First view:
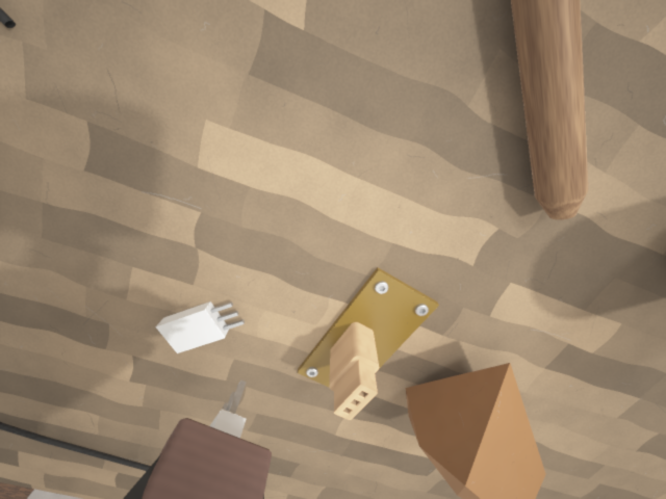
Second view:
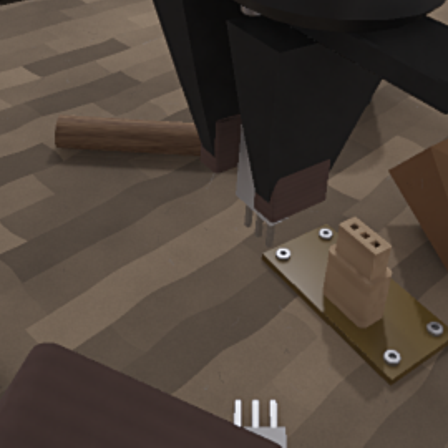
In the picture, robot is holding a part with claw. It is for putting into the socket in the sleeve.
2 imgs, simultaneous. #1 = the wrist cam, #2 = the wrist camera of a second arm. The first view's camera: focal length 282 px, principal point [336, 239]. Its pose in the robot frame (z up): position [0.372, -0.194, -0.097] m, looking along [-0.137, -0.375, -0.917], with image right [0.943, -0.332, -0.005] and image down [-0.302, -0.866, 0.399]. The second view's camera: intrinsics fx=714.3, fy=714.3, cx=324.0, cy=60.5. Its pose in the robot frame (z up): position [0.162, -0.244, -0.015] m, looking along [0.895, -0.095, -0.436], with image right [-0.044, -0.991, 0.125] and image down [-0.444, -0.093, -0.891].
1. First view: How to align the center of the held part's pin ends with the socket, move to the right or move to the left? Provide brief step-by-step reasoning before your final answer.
Tip at [234, 394], socket at [355, 403]
Gap along the axis ≈ 16.6 mm
Pushed straight in, it lands at [251, 347]
Its miss has a component of 109.1 px to the left
Scale that way ≈ 2.93 px/mm
Offset = 109.1 / 2.93 = 37.2 mm
So: Right
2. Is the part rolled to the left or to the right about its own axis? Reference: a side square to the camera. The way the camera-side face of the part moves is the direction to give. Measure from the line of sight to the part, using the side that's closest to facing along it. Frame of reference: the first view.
Right
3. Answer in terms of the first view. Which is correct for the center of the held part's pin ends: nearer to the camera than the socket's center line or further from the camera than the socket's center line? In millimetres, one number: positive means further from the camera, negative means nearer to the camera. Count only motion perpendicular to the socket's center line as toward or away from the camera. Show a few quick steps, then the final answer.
The first view: tip at [234, 394], socket at [355, 403]
The second view: tip at [258, 235], socket at [365, 235]
Let g be the gap along the axis, d the offset away from the first view's camera, and s the offset to the right in the first view
s ≈ -37.2 mm
In the first view it looks -3.3 mm out along the axis: 0.81 g + 0.58 d + 0.12 s = -3.3
In the second view it looks -29.8 mm across the axis (right is positive): 0.97 d + 0.25 s = -29.8
Solving: g = 16.6 mm, d = -21.1 mm
So: -21.1
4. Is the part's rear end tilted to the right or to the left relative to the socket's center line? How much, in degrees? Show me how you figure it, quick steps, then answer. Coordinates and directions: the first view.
Tip at [234, 394]
10 mm back along its center line: [220, 431]
If it were straight, that would be at [220, 431]
The difference has a component of 0.0 px to the right
At about 4.28 px/mm, that's 0.0 / 4.28 = 0.0 mm
Its rear end leans asin(0.0 / 10) = 0° that way
So: 0°
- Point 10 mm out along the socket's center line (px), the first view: [356, 431]
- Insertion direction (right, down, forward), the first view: [0.01, -0.40, 0.92]
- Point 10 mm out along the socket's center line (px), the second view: [369, 210]
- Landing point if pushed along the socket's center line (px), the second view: [253, 279]
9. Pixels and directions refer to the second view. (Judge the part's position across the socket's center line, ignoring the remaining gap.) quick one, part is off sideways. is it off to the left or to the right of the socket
to the left
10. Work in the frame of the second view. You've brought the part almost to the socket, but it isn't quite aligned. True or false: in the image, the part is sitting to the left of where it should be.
True
